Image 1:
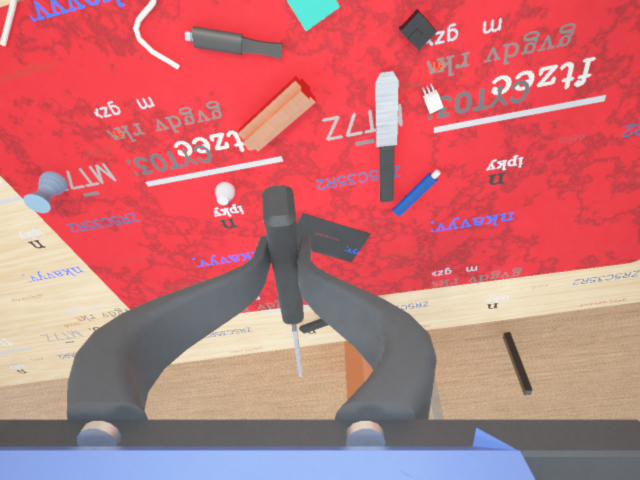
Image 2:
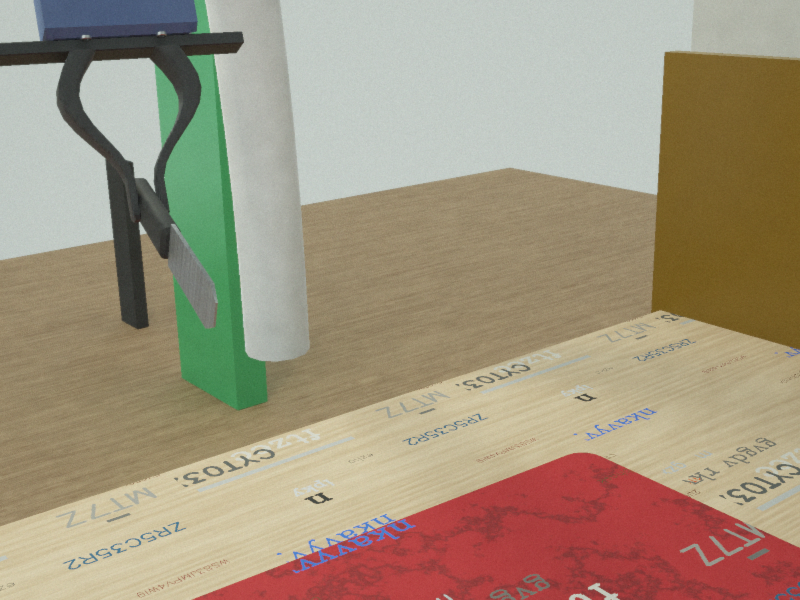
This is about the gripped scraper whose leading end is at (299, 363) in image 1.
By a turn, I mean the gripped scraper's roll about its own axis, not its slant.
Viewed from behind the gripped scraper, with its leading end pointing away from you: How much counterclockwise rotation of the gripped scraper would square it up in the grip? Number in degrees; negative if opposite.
-6.9
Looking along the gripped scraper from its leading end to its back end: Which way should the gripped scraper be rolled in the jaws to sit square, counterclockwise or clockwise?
Counterclockwise
